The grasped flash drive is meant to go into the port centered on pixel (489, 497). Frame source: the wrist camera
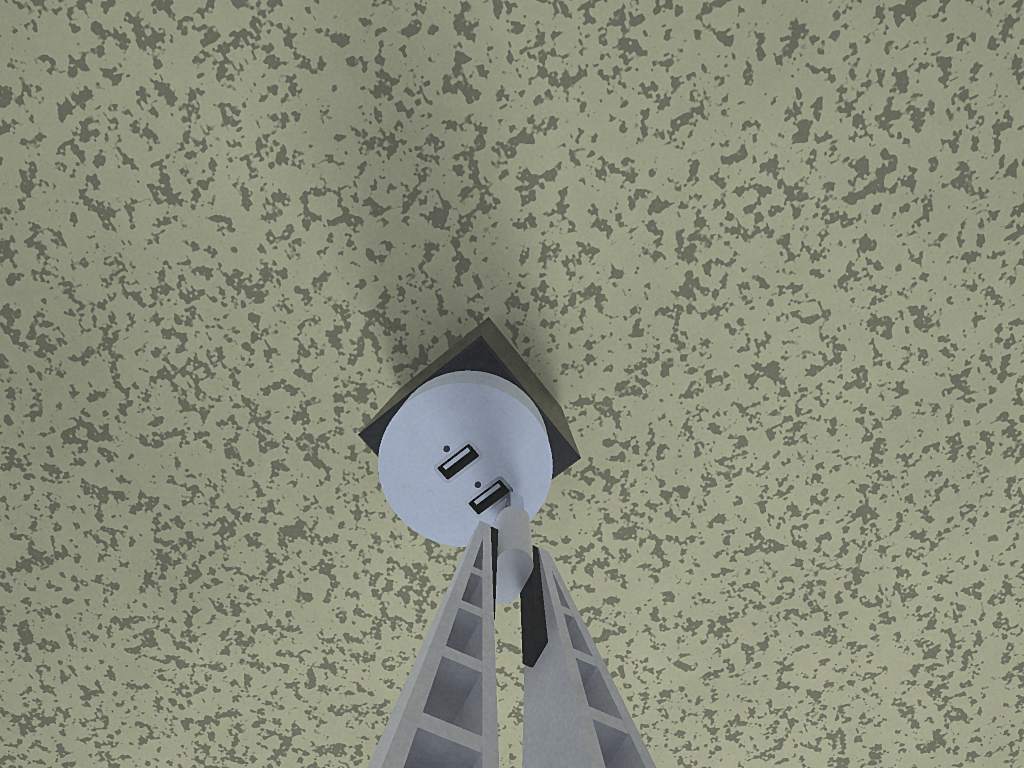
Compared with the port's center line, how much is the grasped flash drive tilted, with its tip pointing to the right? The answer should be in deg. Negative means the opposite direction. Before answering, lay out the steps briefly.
Tip at x=508, y=510
30 mm back along its center line: x=508, y=566
If it were straight, that would be at x=508, y=566
The difference has a component of 0.0 px to the left
At about 4.07 px/mm, that's 0.0 / 4.07 = 0.0 mm
Its tail end leans asin(0.0 / 30) = 0° that way
=> 0
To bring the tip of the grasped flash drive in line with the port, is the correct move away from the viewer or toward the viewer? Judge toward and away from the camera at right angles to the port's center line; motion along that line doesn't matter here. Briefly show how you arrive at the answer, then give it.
Tip at x=508, y=510, port at x=489, y=497
Gap along the axis ≈ 2.1 mm
Pushed straight in, it lands at x=508, y=507
Its miss has a component of 9.1 px away from the viewer
Scale that way ≈ 3.03 px/mm
Offset = 9.1 / 3.03 = 3.0 mm
=> toward
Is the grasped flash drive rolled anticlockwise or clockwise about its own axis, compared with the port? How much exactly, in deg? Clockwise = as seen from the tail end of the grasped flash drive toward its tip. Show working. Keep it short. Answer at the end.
Across its tip, its midline runs from x=501, y=507 to x=514, y=513
Matched to the port, that would run from x=503, y=504 to x=512, y=515
So it's rolled about 25° anticlockwise
=> 25° anticlockwise
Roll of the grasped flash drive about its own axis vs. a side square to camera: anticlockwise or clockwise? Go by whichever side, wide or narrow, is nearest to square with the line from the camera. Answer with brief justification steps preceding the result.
Across its tip, its midline runs from x=501, y=507 to x=514, y=513
Square to the camera, that would run from x=500, y=510 to x=515, y=510
So it's rolled about 26° clockwise
=> clockwise
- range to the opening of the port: 16.1 cm
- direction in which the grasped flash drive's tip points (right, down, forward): [0.00, -0.22, 0.98]
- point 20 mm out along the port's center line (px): x=486, y=529
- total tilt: 0°
